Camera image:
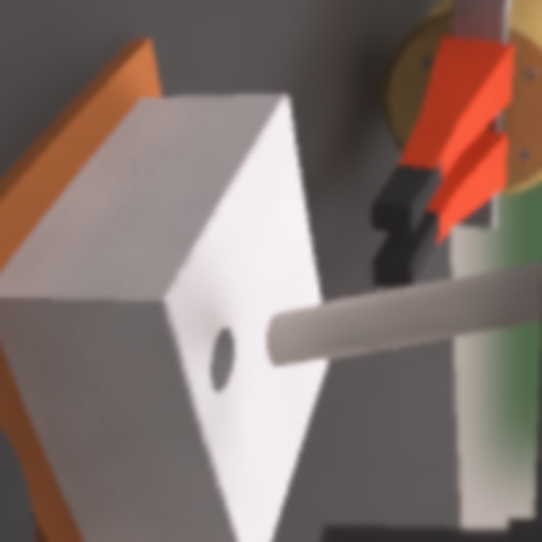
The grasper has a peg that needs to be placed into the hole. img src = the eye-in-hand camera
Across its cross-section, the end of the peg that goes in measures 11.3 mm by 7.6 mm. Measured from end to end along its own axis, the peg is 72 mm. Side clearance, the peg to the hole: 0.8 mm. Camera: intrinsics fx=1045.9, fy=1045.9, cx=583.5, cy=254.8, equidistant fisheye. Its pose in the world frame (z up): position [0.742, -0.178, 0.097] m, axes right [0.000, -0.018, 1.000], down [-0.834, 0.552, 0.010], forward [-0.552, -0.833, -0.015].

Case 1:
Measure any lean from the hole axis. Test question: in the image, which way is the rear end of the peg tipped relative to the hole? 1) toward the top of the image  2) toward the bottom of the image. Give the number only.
1
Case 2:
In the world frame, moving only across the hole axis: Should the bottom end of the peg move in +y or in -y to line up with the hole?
+y
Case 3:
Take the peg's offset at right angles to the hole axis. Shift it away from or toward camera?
Toward
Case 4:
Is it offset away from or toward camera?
Away
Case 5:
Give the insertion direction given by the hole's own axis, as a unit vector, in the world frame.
[0.00, 0.00, -1.00]
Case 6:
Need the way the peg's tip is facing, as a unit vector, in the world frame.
[-0.23, 0.00, -0.97]
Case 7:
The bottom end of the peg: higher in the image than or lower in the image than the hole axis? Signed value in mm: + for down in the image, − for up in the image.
-3.5
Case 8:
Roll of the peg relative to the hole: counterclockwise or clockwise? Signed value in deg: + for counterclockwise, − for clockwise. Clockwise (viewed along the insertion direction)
2
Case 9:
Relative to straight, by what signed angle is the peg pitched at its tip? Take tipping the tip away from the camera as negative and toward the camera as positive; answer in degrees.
-8°
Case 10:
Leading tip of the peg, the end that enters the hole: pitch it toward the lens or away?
Toward the lens
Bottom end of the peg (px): [277, 339]
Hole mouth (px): [223, 359]
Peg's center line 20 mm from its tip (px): [389, 319]
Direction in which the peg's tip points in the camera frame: [-0.97, 0.19, 0.14]
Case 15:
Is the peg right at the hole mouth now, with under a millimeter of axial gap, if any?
No
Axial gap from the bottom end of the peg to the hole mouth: 8.2 mm
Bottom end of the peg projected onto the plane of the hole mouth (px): [231, 338]
